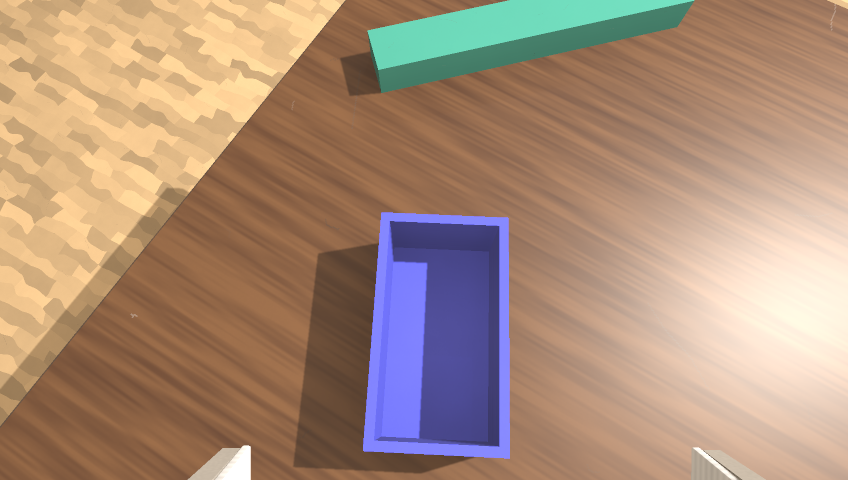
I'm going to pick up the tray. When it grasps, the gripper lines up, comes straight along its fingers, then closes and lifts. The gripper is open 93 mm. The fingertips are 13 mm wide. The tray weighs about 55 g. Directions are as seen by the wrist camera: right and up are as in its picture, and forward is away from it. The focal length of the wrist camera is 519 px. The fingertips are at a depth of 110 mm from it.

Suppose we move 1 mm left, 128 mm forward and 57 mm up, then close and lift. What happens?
It's held firmly, and lifts cleanly.
